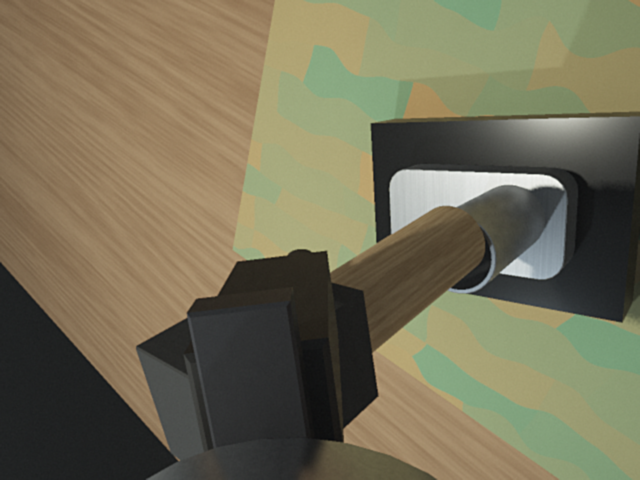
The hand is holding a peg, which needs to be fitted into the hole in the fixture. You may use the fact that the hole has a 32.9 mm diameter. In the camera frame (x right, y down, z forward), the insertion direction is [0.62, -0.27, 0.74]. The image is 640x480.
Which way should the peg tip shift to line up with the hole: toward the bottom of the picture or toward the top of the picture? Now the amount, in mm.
down, 8.3 mm

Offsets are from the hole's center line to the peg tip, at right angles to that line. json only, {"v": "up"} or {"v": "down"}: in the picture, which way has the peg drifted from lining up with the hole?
{"v": "up"}

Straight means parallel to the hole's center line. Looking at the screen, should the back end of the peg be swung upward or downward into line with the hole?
upward

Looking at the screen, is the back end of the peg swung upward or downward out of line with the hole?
downward

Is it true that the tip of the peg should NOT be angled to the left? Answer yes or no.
no

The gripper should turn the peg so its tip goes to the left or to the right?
So the tip goes to the left.
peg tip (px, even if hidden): (453, 237)
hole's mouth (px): (454, 254)
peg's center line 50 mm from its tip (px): (384, 287)
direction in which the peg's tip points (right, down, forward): [0.67, -0.37, 0.64]
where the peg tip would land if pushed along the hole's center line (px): (455, 236)
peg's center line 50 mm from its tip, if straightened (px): (394, 274)
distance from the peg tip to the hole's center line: 8.3 mm
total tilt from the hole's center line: 9 deg
